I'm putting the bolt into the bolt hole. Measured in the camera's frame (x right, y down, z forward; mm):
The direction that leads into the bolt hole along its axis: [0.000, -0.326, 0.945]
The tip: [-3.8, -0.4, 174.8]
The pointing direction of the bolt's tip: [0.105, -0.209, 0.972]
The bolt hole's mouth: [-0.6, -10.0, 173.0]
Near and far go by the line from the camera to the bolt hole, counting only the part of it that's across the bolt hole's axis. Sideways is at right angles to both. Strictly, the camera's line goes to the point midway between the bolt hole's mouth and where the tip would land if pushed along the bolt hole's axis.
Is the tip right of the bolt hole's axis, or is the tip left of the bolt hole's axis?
Left

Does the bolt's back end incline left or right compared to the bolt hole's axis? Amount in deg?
6° left

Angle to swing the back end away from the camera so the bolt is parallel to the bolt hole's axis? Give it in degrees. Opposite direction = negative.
7

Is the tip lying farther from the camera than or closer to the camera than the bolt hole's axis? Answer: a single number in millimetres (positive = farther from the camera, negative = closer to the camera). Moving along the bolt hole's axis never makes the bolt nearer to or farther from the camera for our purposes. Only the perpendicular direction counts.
10
